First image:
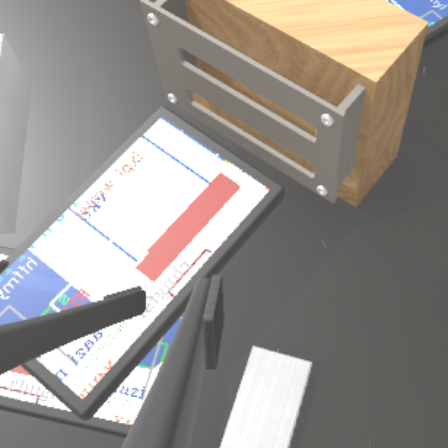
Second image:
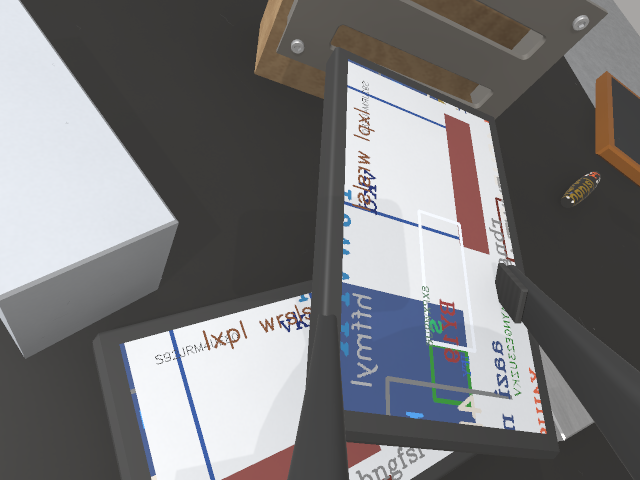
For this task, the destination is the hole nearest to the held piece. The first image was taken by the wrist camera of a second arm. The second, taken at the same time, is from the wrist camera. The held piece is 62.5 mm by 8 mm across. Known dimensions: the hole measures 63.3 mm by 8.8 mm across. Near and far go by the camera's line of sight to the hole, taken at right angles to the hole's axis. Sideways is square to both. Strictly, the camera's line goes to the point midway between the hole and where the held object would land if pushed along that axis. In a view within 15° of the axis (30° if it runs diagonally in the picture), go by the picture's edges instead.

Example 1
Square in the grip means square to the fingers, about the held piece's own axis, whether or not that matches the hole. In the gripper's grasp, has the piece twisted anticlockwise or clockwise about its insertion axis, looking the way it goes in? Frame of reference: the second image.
Clockwise

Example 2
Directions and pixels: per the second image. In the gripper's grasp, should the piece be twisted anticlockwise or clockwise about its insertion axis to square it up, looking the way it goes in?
Anticlockwise

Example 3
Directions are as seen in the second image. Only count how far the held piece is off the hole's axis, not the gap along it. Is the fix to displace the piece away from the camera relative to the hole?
Yes

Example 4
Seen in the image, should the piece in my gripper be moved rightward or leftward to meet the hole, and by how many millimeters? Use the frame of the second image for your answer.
Rightward, 1.4 mm

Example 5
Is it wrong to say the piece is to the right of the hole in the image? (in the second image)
Yes

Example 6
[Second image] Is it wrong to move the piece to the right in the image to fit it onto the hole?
No

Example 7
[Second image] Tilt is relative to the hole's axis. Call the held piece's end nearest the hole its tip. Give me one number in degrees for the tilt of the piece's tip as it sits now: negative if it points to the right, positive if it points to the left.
-3.4°

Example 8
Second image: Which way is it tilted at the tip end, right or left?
right
